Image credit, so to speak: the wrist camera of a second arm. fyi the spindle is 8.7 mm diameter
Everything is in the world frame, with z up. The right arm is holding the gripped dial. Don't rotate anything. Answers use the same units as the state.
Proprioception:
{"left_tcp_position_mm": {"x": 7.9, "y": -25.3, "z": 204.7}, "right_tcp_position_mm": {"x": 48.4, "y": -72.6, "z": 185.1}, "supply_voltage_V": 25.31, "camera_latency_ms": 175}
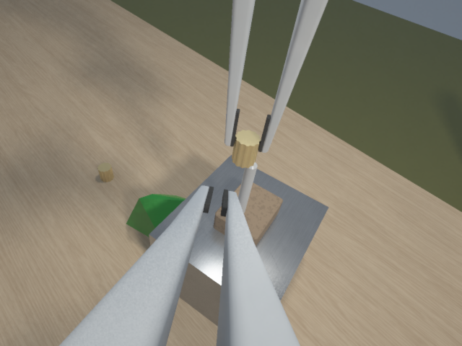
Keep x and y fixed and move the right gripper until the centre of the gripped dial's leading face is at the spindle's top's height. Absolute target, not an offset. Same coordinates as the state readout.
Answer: {"x": 48.4, "y": -72.6, "z": 184.9}
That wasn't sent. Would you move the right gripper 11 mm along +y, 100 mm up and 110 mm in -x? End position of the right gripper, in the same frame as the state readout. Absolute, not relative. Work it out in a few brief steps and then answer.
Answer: Now at {"x": 48.4, "y": -72.6, "z": 185.1}
Move by {"x": -110.0, "y": 11.0, "z": 100.0}
x: 48.4 - 110.0 = -61.6
y: -72.6 + 11.0 = -61.6
z: 185.1 + 100.0 = 285.1
Final answer: {"x": -61.6, "y": -61.6, "z": 285.1}
